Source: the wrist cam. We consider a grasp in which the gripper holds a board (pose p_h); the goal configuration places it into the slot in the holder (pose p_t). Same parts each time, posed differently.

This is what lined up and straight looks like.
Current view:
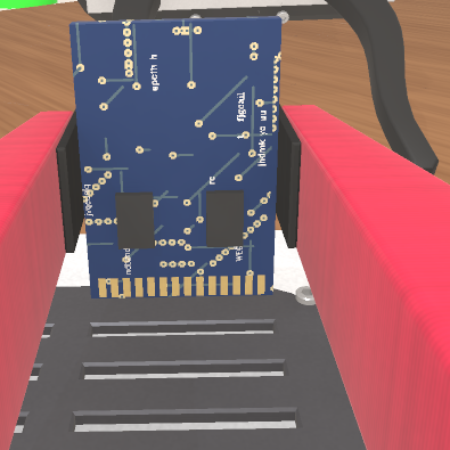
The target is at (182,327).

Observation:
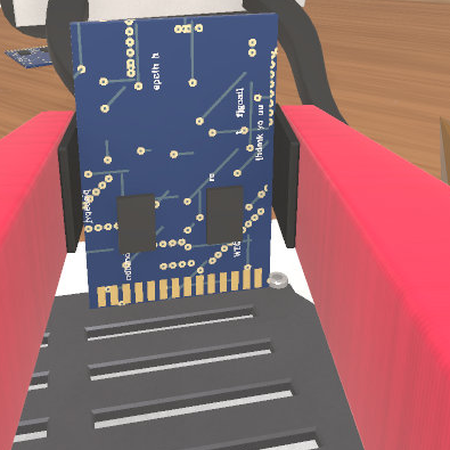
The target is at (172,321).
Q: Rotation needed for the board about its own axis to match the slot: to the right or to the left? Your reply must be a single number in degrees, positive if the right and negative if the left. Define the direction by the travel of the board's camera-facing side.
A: 0
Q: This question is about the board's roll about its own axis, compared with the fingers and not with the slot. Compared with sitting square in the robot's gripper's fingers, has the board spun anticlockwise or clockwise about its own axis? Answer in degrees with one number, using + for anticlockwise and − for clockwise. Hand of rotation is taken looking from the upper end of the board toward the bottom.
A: 10
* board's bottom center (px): (180,296)
